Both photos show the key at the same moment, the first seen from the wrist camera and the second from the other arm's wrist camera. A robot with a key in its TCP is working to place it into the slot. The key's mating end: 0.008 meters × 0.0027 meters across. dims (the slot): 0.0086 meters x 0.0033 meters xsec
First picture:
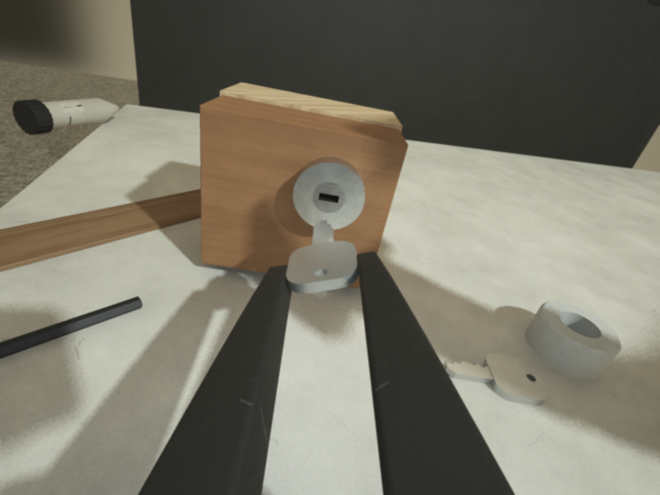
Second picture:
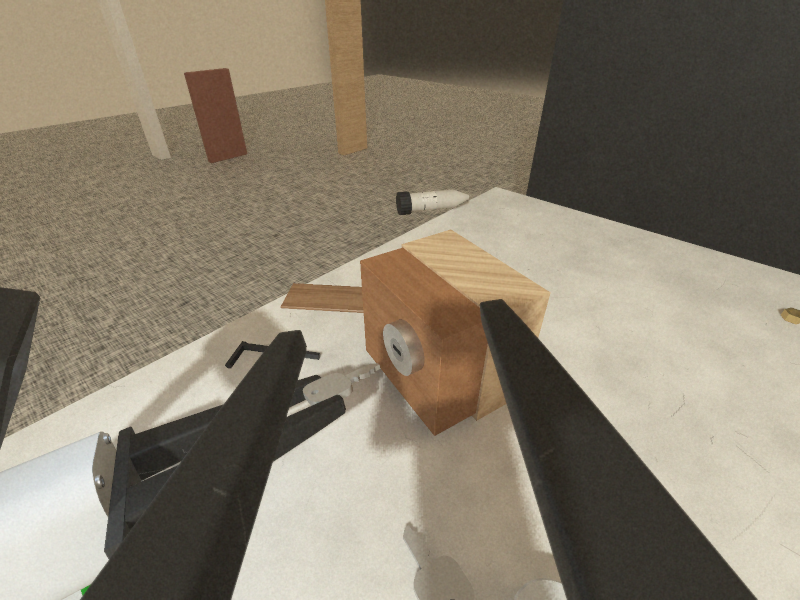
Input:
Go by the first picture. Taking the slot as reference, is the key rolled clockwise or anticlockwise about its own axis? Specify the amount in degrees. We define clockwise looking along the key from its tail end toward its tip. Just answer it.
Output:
20° anticlockwise

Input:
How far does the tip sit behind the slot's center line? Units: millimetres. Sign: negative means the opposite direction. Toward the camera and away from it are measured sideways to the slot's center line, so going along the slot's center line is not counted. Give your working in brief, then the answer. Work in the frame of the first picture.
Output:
The first picture: tip at (324, 223), slot at (328, 197)
The second picture: tip at (378, 365), slot at (396, 350)
Let g be the gap along the axis, d the offset away from the first picture's camera, and s the offset to the right in the first picture
s ≈ -0.6 mm
In the first picture it looks 10.3 mm out along the axis: 0.38 g + 0.92 d + 0.01 s = 10.3
In the second picture it looks 12.6 mm out along the axis: 0.93 g + 0.26 d - 0.27 s = 12.6
Solving: g = 11.6 mm, d = 6.4 mm
So: 6.4
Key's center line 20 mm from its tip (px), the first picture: (323, 248)
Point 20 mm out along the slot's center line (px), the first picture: (326, 218)
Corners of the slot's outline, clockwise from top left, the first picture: (319, 192), (339, 196), (338, 203), (318, 199)
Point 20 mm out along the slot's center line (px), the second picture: (364, 363)
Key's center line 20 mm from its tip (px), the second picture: (346, 380)
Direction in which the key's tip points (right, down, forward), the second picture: [0.83, -0.33, 0.45]
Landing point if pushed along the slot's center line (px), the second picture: (396, 358)
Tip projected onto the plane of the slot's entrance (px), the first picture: (325, 211)
